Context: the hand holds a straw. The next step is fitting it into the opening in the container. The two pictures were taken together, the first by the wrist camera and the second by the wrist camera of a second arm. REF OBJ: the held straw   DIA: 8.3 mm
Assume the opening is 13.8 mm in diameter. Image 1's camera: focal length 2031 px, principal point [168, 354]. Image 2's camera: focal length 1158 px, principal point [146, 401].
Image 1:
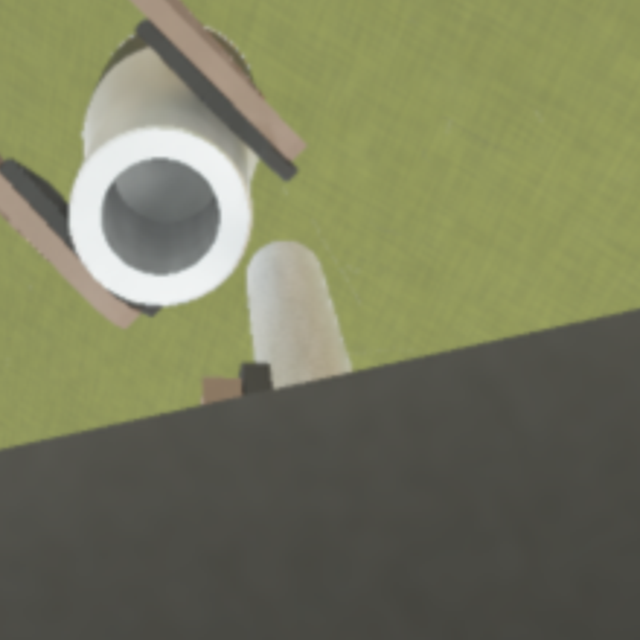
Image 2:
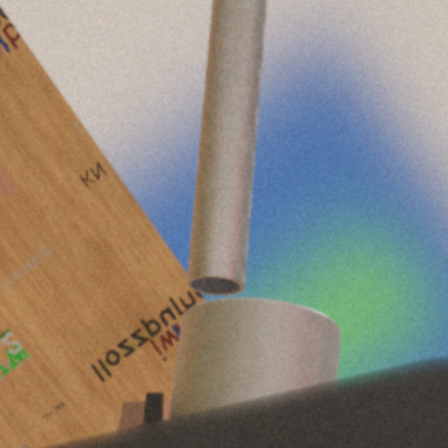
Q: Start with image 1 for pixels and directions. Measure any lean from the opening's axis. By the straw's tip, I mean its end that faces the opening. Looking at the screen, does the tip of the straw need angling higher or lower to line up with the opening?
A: Higher

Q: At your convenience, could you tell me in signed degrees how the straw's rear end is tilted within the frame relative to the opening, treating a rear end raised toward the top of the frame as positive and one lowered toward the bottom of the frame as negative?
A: +2°

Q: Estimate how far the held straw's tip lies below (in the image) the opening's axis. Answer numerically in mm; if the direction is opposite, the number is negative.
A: 5

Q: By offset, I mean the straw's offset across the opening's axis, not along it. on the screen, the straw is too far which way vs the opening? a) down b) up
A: a

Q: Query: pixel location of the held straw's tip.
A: [284, 278]

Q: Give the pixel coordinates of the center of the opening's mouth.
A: [160, 217]

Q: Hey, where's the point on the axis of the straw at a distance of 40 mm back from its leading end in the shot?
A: [302, 365]

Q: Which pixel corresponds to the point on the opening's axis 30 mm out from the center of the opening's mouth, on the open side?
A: [151, 278]

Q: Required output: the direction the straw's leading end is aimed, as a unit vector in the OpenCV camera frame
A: [0.02, -0.23, 0.97]

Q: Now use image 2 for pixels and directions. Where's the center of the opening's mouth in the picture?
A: [261, 324]

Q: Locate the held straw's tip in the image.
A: [215, 285]

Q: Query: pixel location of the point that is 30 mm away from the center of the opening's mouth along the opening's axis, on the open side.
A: [283, 116]

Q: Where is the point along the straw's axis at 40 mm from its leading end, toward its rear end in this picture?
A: [236, 35]

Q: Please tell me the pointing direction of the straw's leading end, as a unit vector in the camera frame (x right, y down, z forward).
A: [-0.09, 0.97, -0.23]

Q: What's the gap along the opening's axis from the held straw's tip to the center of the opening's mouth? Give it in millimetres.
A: 9 mm

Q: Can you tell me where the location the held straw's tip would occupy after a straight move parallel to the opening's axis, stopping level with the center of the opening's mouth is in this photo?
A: [208, 348]

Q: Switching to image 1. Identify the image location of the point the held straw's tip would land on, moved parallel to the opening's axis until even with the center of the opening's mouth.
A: [282, 259]
